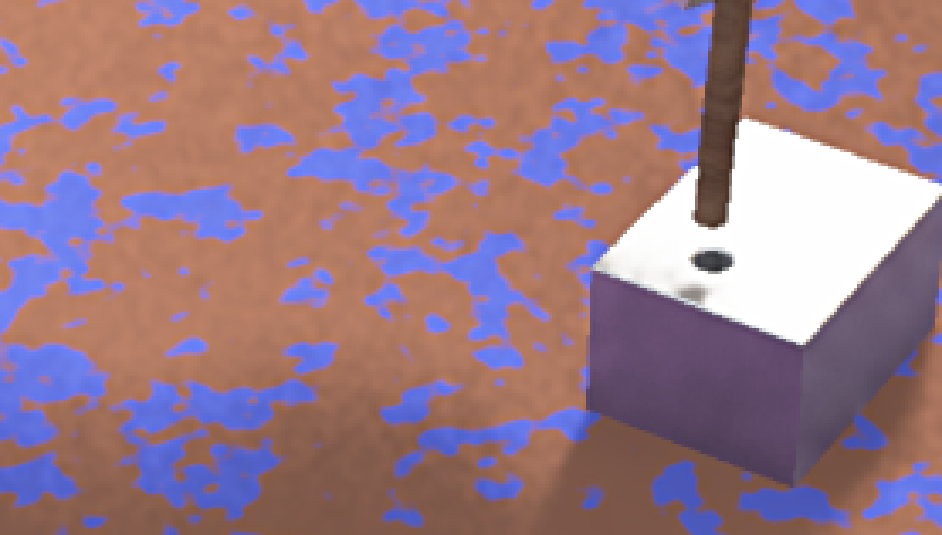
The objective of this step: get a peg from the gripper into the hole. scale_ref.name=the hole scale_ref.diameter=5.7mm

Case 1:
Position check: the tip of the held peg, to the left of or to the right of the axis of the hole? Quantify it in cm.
0.1 cm left

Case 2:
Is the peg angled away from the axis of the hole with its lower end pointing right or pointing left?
left

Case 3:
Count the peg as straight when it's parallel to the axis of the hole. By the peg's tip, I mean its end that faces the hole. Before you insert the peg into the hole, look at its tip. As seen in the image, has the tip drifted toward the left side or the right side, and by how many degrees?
The left side, 3 degrees

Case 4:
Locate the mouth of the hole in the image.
(712,259)

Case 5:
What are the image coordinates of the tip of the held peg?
(710,220)

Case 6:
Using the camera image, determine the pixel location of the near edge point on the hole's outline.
(712,271)

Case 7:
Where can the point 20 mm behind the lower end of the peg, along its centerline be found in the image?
(723,94)

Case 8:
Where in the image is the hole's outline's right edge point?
(733,260)

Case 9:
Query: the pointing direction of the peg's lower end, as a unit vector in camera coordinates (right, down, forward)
[-0.11, 0.90, 0.43]

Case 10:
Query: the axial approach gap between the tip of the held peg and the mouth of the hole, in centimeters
0.6

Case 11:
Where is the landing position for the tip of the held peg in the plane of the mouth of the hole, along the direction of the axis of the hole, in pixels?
(708,258)
